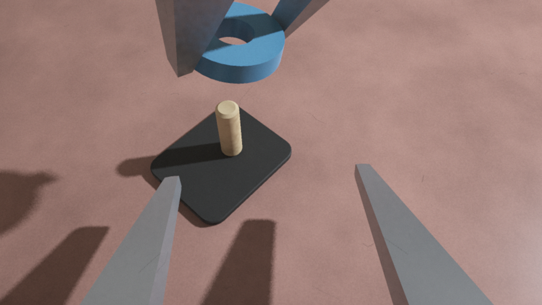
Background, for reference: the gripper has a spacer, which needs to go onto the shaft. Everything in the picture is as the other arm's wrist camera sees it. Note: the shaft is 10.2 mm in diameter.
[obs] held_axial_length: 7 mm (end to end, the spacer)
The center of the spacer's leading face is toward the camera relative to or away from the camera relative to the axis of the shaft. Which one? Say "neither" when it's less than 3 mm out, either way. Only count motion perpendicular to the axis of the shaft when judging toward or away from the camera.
toward
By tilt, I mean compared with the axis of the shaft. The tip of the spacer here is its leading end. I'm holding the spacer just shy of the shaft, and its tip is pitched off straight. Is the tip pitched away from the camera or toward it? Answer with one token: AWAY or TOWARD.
TOWARD
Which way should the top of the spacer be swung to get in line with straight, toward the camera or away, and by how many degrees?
Toward the camera, 2°
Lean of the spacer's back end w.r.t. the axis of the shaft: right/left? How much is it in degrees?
right, 10 deg
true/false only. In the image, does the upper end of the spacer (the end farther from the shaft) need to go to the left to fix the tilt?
true
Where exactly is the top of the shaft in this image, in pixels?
[226, 107]
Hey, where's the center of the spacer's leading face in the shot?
[231, 49]
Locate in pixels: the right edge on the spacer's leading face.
[280, 52]
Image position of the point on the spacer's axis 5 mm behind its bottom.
[233, 37]
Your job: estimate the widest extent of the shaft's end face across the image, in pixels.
18 px
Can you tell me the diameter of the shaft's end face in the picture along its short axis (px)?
14 px
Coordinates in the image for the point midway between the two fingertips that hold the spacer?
[229, 50]
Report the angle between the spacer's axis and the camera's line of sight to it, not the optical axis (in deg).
52 deg
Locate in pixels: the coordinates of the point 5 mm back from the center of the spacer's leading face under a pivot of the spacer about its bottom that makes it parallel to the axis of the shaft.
[230, 37]
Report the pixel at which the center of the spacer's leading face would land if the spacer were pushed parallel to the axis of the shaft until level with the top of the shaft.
[238, 121]
